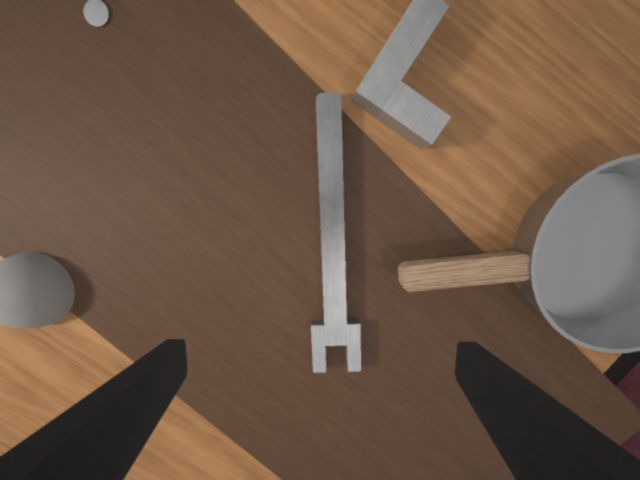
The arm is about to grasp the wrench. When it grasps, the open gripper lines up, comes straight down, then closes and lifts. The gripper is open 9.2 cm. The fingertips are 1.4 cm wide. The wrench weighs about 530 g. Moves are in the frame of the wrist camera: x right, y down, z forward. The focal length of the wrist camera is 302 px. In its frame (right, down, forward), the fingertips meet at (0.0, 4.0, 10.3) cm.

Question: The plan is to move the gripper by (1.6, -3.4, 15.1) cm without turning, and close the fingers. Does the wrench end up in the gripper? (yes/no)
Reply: no
